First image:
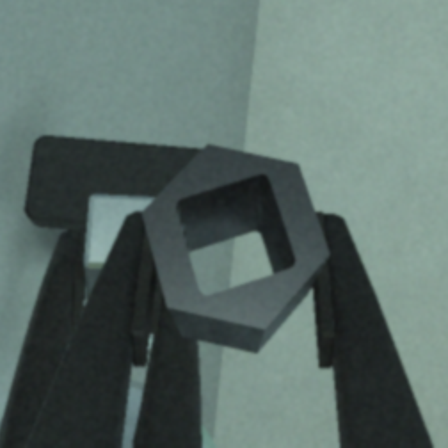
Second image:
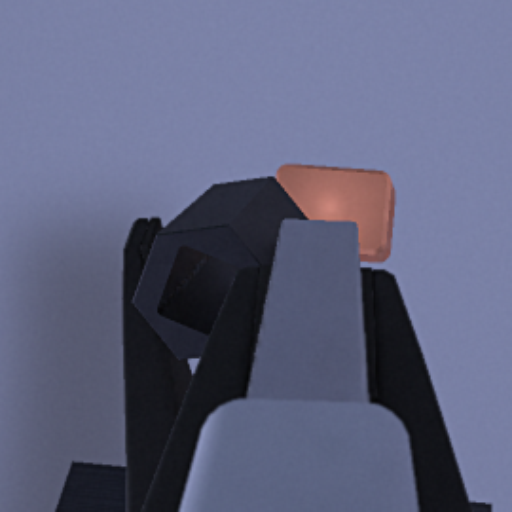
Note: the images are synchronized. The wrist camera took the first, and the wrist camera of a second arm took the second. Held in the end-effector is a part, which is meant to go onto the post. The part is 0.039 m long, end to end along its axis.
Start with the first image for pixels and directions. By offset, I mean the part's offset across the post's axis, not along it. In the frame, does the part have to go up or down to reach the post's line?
It has to go up in the frame.
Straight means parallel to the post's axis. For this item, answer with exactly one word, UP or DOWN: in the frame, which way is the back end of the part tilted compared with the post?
DOWN
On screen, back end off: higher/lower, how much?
Lower, 2.0°
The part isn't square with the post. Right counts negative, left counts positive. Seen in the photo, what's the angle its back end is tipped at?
7.2°
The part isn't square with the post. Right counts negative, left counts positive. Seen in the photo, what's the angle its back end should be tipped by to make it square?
-7.2°
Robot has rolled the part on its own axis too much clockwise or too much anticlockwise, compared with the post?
anticlockwise
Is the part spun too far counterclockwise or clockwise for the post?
Counterclockwise
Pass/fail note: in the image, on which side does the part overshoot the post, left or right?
Right
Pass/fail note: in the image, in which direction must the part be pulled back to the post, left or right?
Left
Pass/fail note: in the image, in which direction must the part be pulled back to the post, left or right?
Left
